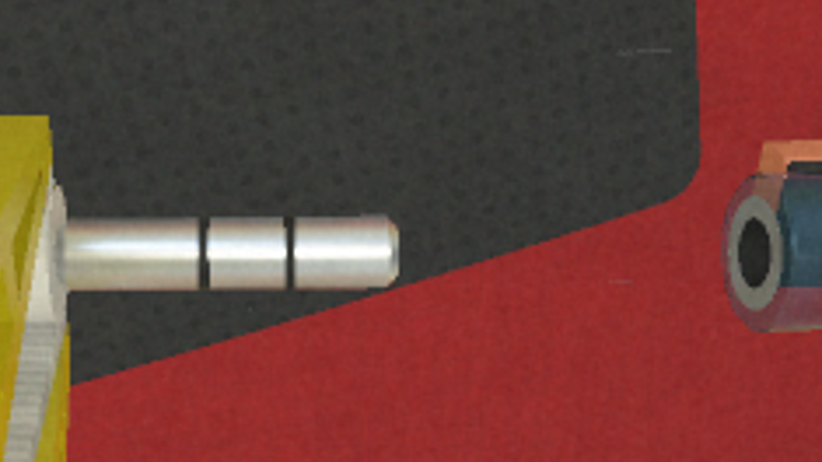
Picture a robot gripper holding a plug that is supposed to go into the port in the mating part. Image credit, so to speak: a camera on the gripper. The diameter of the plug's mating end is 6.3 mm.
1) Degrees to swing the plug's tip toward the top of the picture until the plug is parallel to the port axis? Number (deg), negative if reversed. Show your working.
Tip at [396, 251]
30 mm back along its center line: [58, 254]
If it were straight, that would be at [55, 254]
The difference has a component of 0.1 px toward the bottom of the picture
At about 11.37 px/mm, that's 0.1 / 11.37 = 0.0 mm
Its back end leans asin(0.0 / 30) = 0° that way
So: 0
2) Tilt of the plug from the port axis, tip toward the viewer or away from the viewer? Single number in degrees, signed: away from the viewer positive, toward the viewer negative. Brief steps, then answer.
If it were straight, the plug would be seen about 78° from end-on
It's seen about 83° from end-on
Its back end leans 83 - 78 = 5° away from the viewer, so its tip points toward the viewer
So: -5
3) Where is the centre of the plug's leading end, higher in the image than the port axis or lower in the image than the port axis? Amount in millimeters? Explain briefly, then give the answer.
Tip at [396, 251], port at [754, 253]
Gap along the axis ≈ 35.3 mm
Pushed straight in, it lands at [749, 246]
Its miss has a component of 6.9 px toward the top of the picture
Scale that way ≈ 10.48 px/mm
Offset = 6.9 / 10.48 = 0.7 mm
So: higher, 0.7 mm
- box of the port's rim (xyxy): [738, 217, 771, 288]
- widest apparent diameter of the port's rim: 70 px
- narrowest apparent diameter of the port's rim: 33 px
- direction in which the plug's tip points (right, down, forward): [1.00, -0.01, -0.04]
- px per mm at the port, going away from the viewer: 4.9
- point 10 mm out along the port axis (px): [662, 254]
